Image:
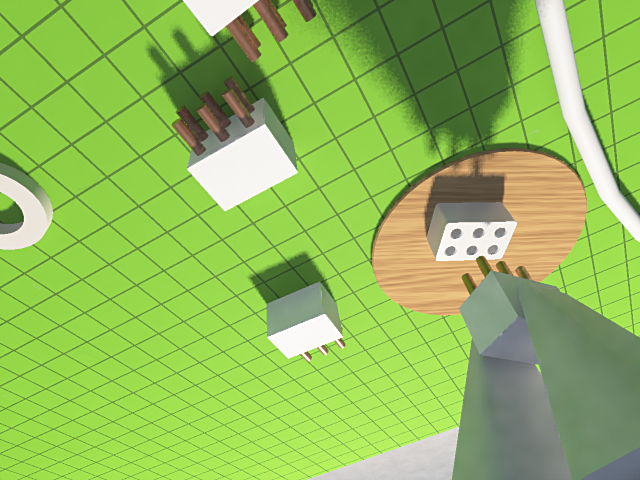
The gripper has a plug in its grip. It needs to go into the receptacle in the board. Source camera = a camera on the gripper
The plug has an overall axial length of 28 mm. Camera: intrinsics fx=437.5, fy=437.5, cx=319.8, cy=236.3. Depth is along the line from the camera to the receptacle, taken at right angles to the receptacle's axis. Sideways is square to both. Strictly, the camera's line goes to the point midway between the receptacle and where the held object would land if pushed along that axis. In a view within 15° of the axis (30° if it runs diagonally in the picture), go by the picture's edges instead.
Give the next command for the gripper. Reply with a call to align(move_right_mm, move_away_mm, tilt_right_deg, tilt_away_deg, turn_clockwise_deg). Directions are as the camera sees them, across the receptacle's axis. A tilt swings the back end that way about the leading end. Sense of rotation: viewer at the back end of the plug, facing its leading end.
align(0.2, -0.3, 0, 0, -19)
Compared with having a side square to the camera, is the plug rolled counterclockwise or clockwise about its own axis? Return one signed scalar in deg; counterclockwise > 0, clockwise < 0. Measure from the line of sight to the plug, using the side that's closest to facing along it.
34.3
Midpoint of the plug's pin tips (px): (493, 272)
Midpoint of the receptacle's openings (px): (475, 241)
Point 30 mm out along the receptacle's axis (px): (513, 307)
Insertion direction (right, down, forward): [-0.11, -0.64, 0.76]
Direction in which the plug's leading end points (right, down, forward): [-0.11, -0.64, 0.76]
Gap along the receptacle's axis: 15.2 mm
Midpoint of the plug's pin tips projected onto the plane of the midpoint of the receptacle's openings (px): (475, 242)
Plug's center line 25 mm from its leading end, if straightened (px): (529, 335)
